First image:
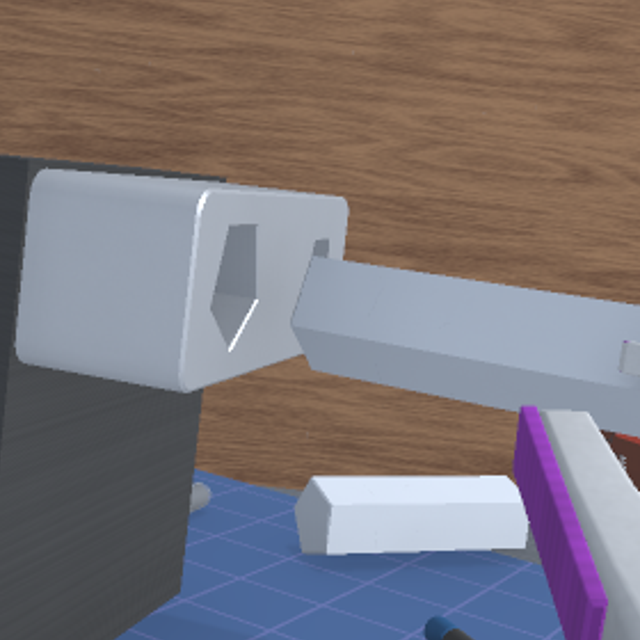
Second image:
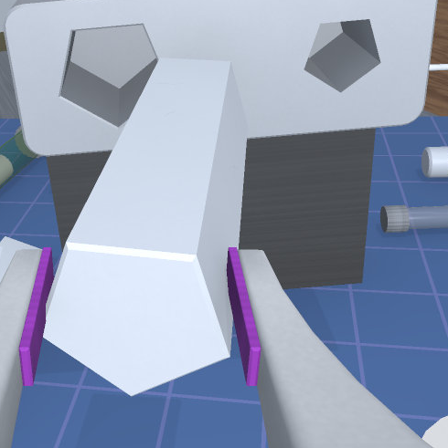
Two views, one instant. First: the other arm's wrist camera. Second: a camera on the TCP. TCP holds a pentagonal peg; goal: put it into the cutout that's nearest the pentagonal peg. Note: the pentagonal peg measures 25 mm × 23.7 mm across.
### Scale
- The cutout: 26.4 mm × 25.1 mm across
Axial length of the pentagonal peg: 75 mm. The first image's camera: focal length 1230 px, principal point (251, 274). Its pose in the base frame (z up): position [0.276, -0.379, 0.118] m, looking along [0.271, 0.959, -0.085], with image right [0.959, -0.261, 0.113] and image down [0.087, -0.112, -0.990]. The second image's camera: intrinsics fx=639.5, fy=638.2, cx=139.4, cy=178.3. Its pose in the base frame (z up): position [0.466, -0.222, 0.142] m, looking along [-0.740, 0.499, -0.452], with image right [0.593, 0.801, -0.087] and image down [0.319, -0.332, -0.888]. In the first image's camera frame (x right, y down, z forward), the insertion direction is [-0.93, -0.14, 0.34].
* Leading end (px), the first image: (319, 308)
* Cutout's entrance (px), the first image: (238, 282)
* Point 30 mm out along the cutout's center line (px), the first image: (382, 303)
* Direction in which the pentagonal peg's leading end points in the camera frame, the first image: [-0.85, -0.14, 0.51]
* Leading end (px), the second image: (193, 104)
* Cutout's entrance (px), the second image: (112, 74)
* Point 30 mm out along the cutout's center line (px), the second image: (109, 121)
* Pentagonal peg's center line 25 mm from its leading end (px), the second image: (179, 150)
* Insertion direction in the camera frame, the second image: [-0.02, -0.45, 0.89]
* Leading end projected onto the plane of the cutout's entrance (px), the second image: (188, 86)
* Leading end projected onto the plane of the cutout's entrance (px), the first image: (265, 299)
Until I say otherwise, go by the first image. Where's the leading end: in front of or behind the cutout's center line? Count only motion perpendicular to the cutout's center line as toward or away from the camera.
Behind
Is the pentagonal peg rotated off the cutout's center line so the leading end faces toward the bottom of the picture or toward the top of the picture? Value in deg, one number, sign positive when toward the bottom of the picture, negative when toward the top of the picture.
-1
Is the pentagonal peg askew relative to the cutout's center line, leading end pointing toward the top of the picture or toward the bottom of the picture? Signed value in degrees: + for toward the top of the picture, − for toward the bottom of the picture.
1
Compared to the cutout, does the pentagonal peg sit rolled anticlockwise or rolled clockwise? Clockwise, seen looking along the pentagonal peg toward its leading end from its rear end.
Clockwise
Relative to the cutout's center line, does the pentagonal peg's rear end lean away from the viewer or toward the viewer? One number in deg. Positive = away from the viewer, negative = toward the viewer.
-11
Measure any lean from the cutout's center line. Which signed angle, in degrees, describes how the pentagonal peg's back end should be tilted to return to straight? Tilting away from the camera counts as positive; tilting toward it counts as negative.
+11°
